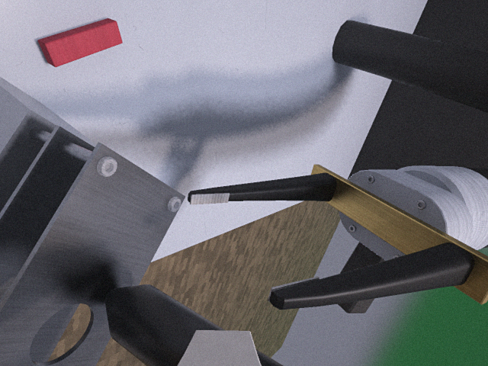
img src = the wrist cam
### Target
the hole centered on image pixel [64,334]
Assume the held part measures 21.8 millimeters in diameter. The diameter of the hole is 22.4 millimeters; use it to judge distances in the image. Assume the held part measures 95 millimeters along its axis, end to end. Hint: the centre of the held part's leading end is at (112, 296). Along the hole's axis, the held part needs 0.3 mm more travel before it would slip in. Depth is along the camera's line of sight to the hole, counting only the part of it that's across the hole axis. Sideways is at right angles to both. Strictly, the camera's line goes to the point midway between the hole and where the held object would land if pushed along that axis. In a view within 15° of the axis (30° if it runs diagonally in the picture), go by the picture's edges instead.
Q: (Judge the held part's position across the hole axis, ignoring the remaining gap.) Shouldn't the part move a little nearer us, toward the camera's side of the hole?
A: Yes

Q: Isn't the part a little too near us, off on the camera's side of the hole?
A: No
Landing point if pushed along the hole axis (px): (112, 296)
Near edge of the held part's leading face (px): (108, 292)
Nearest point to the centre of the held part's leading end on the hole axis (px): (64, 334)
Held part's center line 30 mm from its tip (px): (168, 335)
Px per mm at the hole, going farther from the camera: 1.9

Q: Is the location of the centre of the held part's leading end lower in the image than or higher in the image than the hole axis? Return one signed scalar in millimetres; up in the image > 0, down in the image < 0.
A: 18.7

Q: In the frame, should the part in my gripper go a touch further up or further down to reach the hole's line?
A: down

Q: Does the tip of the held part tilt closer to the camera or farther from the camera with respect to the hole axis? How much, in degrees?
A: Farther, 2 degrees

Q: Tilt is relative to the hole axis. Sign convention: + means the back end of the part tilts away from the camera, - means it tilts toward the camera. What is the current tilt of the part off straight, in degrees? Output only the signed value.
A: -2

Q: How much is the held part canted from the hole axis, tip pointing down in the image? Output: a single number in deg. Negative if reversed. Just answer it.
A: 1
